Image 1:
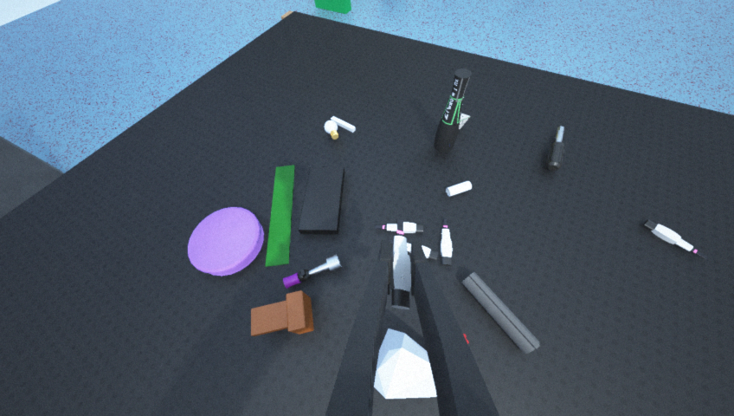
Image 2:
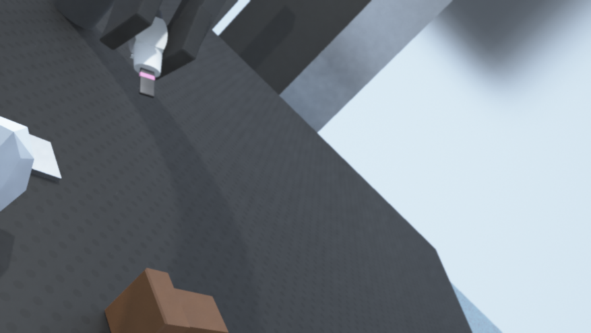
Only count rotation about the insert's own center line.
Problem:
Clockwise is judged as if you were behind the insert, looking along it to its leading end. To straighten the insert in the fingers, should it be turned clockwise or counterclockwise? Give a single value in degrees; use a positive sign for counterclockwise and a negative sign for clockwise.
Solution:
+20

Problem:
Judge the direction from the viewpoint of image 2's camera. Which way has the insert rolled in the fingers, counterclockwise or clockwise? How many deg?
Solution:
20° counterclockwise

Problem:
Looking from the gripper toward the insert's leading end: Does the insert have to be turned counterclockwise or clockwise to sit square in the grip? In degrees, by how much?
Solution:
20° counterclockwise

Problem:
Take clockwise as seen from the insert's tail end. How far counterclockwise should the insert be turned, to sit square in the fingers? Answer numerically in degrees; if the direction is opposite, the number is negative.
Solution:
+20
